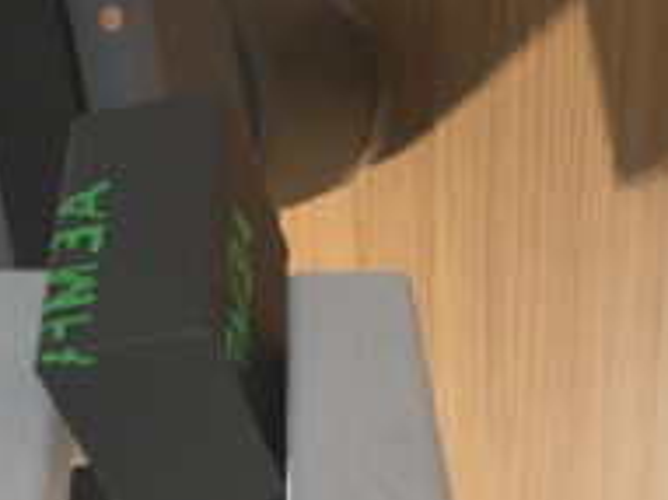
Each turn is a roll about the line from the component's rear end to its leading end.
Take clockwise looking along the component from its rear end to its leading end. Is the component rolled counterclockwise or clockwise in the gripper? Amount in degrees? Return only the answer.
counterclockwise, 15.6°

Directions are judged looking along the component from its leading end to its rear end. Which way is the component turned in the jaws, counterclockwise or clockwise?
clockwise

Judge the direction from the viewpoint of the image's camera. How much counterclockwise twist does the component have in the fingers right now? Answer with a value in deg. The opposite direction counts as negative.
15.6

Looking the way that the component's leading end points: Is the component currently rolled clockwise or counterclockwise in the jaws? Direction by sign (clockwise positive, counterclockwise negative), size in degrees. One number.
-15.6
